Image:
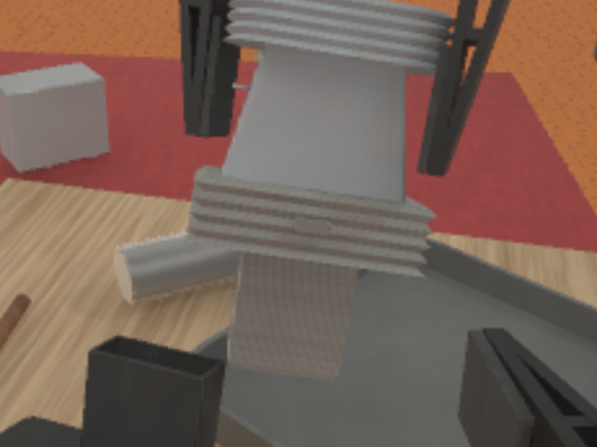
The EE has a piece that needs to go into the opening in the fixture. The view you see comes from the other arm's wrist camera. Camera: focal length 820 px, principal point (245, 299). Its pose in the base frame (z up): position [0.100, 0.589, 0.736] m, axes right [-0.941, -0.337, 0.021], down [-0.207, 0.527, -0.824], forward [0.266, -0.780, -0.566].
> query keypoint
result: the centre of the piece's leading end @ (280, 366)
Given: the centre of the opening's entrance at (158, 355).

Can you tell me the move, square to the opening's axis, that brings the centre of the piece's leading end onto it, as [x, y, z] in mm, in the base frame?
[25.9, 6.8, 2.5]
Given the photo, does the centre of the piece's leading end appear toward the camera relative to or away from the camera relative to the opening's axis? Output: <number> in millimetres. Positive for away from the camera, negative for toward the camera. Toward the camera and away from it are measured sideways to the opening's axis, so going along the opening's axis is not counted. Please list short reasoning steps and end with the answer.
Leading end at (280, 366), opening at (158, 355)
Gap along the axis ≈ 1.5 mm
Pushed straight in, it lands at (279, 372)
Its miss has a component of 1.3 px toward the camera
Scale that way ≈ 1.55 px/mm
Offset = 1.3 / 1.55 = 0.8 mm
Final answer: -0.8
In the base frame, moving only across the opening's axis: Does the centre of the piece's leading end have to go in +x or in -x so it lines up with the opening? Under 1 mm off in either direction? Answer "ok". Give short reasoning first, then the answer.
Move right ≈ -26.9 mm, along [-0.95, -0.28, -0.10]
Move away from the camera ≈ 0.8 mm, along [0.30, -0.90, -0.33]
x: -26.9 × -0.95 + 0.8 × 0.3 = 25.8 mm
Final answer: +x
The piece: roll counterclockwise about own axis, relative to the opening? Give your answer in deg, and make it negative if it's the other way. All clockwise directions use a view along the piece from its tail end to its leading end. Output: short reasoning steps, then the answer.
Across its leading end, its midline runs from (229, 359) to (331, 373)
Matched to the opening, that would run from (231, 354) to (330, 379)
So it's rolled about 20° counterclockwise
Final answer: 20
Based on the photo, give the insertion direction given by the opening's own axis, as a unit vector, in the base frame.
[0.00, 0.35, -0.94]
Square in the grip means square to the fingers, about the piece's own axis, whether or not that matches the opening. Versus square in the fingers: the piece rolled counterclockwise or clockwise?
Counterclockwise
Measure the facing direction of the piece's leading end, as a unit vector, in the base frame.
[0.01, 0.37, -0.93]
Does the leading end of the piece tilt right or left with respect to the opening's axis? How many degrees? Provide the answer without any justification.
Left, 1°
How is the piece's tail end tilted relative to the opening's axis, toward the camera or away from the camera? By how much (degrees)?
Away, 1°
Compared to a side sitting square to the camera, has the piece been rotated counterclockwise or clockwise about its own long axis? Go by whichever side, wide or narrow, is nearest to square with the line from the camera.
Counterclockwise
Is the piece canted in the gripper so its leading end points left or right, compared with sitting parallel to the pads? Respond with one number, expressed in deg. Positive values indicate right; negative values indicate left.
0
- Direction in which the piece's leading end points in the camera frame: [-0.15, 0.96, 0.24]
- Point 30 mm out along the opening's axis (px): (173, 221)
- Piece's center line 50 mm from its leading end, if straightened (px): (316, 136)
